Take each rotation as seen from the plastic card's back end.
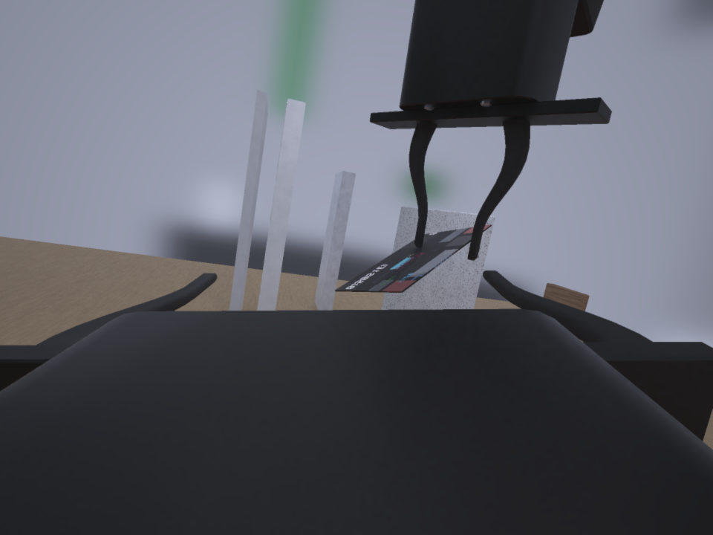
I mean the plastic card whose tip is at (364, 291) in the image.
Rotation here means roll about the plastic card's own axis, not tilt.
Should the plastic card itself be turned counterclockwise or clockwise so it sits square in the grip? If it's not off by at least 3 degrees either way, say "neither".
Counterclockwise
